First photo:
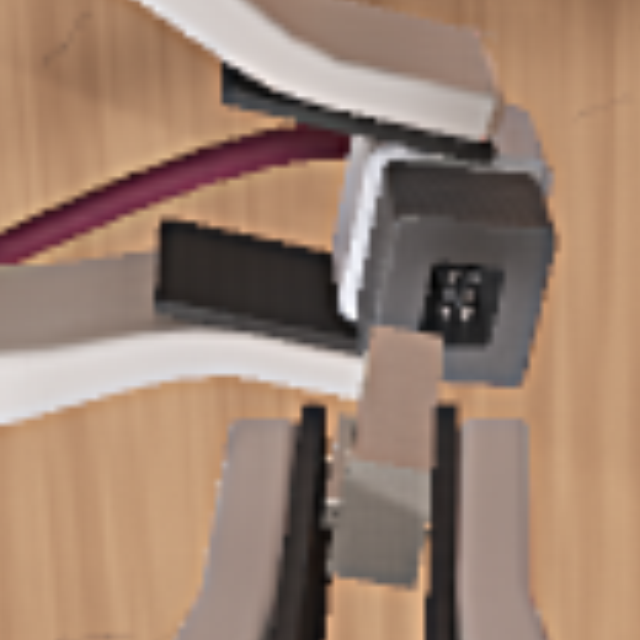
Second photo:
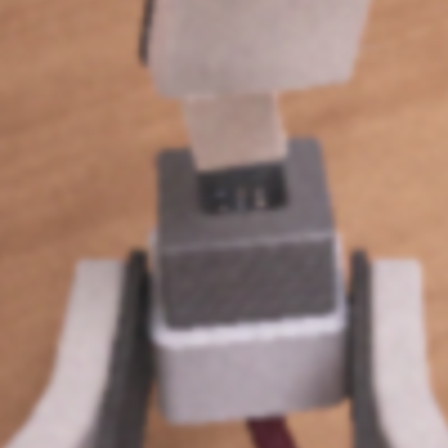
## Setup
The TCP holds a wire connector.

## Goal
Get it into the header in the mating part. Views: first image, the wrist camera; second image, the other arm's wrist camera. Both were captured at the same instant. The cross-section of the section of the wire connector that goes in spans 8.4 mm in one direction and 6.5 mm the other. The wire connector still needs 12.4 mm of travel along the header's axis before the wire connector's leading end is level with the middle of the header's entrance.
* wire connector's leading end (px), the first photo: (400, 372)
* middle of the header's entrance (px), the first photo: (461, 306)
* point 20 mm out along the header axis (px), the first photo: (491, 432)
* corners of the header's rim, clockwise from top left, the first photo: (433, 261), (507, 268), (488, 349), (415, 343)
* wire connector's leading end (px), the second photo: (239, 139)
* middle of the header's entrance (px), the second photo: (243, 188)
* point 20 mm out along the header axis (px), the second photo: (235, 30)
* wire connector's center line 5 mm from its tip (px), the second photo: (231, 105)
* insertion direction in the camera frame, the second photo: [0.00, 0.87, 0.50]
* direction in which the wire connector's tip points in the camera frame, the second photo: [0.10, 0.75, 0.66]
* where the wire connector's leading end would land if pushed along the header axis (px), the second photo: (244, 237)
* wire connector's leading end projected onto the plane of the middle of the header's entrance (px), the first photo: (387, 296)

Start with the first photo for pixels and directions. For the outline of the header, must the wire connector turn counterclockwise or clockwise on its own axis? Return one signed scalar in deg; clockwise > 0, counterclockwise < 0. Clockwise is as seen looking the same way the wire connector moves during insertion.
-1

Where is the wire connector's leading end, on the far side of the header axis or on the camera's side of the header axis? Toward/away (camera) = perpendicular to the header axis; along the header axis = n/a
camera's side

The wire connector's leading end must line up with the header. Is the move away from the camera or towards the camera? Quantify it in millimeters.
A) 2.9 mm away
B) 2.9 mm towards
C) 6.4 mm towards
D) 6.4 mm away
A

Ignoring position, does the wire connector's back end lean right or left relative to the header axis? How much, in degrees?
7° left

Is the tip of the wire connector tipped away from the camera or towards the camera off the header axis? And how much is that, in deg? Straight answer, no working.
10° away

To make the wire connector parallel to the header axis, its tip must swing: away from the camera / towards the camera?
towards

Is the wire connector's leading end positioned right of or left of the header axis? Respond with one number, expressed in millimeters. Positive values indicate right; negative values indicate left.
-6.7

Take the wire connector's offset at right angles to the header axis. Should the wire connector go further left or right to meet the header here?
right

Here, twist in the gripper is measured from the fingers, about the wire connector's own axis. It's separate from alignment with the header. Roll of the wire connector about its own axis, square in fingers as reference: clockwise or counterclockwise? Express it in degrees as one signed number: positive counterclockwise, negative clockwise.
-11
